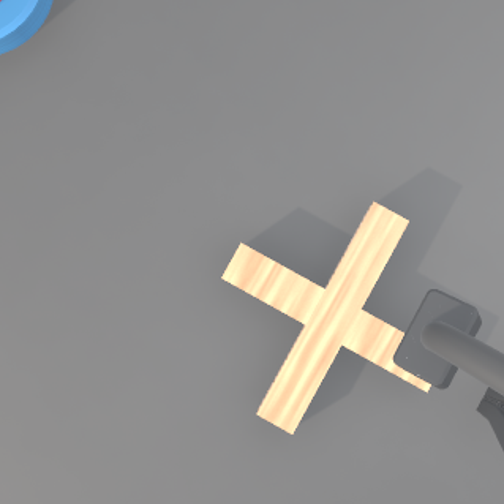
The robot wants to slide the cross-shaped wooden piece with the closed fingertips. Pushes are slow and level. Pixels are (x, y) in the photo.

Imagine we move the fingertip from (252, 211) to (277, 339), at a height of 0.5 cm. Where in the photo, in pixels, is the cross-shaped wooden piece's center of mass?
(332, 316)

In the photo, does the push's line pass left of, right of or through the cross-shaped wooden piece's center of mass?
Left of it

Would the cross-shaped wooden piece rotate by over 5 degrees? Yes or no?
Yes
